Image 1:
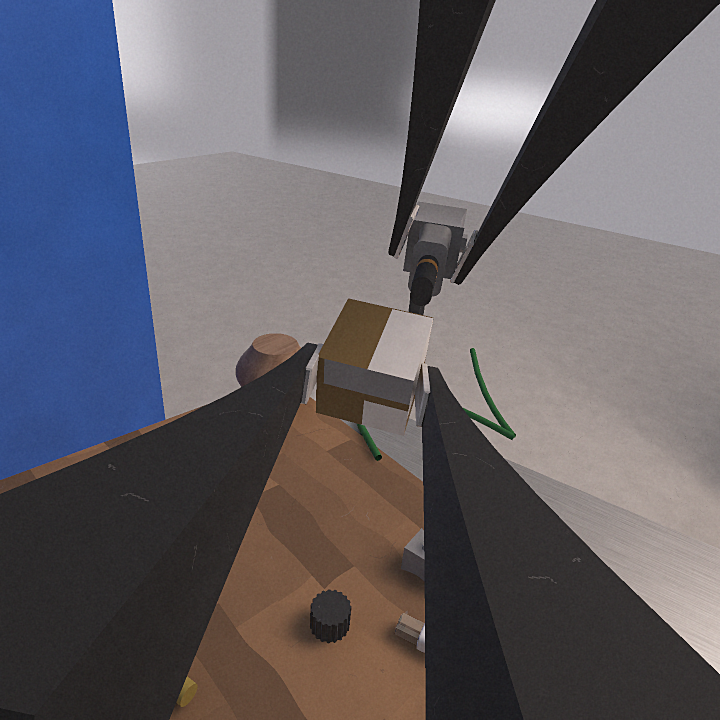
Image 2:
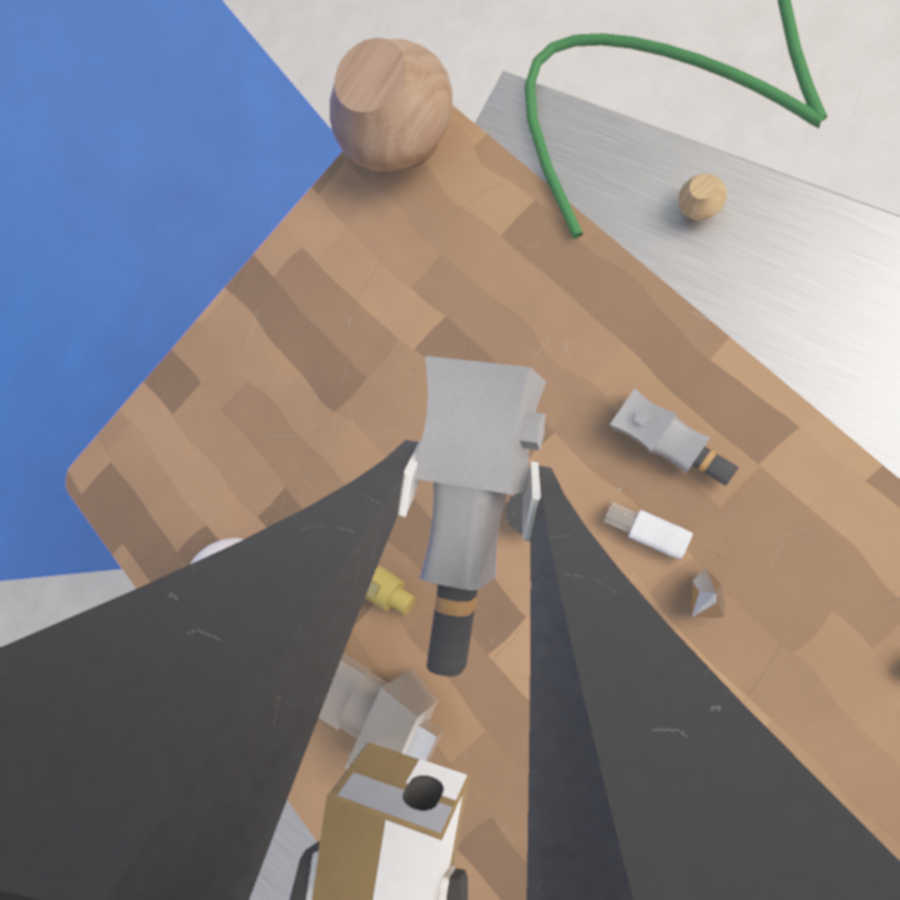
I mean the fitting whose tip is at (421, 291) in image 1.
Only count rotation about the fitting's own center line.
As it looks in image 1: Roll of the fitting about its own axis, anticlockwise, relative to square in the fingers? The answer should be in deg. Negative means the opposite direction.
14
